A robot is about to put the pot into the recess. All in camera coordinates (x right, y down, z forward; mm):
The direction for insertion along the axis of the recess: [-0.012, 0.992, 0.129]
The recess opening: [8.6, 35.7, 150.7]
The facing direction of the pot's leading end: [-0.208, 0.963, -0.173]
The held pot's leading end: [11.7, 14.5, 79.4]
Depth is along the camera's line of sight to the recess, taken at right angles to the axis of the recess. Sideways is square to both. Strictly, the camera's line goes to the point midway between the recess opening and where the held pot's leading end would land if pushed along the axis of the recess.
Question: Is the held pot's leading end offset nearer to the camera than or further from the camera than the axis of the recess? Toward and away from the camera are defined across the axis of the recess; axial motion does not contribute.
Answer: Nearer
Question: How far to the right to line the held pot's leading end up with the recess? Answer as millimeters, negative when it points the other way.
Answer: -9.3
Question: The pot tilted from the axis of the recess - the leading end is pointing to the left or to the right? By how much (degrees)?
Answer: Left, 10 degrees
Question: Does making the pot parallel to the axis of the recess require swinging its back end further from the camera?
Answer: No
